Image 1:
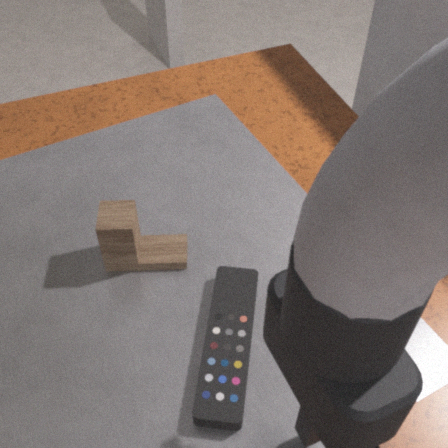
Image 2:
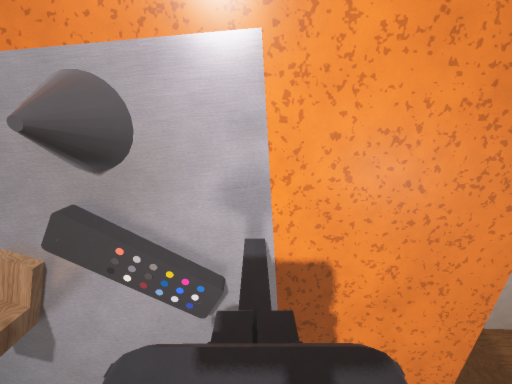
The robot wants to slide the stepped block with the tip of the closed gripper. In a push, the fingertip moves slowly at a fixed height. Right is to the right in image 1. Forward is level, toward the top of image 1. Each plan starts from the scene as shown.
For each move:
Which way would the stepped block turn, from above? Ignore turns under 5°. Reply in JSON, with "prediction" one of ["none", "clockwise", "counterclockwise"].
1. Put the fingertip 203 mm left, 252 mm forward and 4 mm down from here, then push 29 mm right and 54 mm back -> {"prediction": "counterclockwise"}
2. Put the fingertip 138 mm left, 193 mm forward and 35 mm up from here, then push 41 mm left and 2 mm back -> {"prediction": "clockwise"}
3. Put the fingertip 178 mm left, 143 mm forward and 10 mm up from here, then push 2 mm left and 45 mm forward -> {"prediction": "clockwise"}
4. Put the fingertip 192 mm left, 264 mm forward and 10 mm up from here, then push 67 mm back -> {"prediction": "counterclockwise"}
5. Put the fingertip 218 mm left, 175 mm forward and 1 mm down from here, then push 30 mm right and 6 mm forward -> {"prediction": "counterclockwise"}
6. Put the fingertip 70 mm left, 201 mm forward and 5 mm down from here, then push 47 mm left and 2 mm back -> {"prediction": "none"}
